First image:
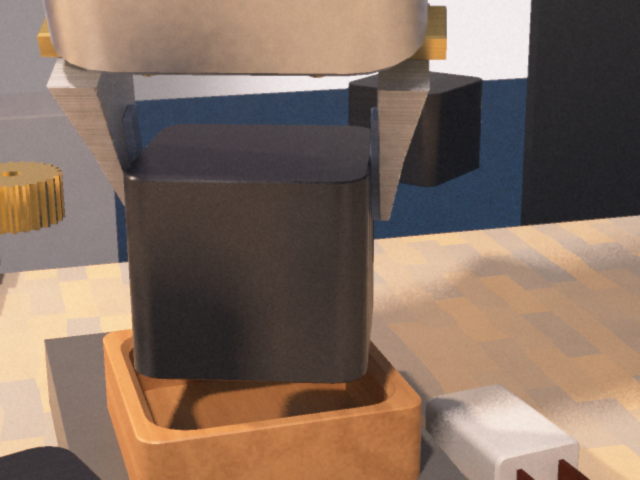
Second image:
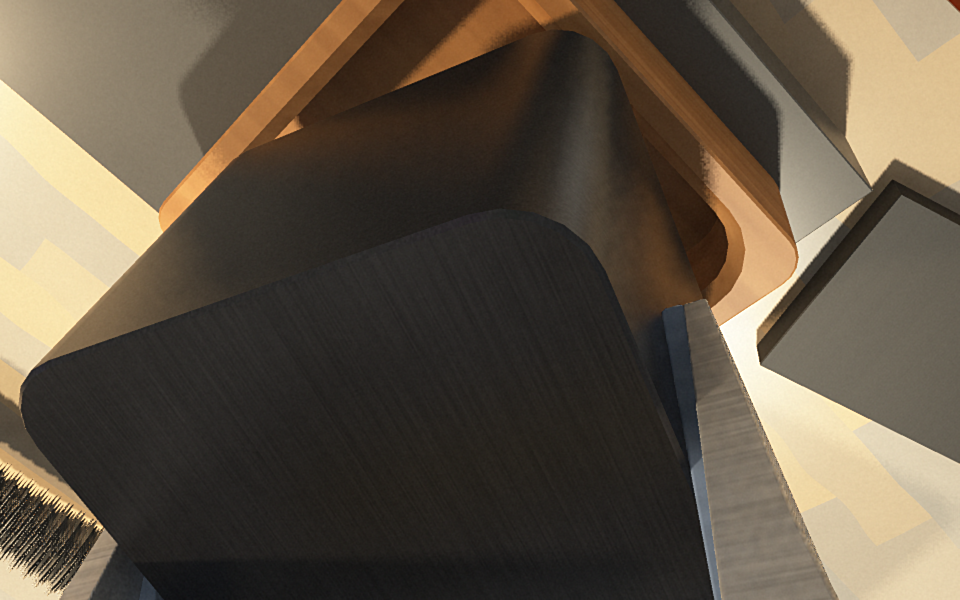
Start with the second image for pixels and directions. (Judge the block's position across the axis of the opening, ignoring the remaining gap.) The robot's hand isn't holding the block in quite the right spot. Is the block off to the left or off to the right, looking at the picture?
It's off to the right.

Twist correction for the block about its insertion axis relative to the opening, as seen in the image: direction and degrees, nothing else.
counterclockwise 21°
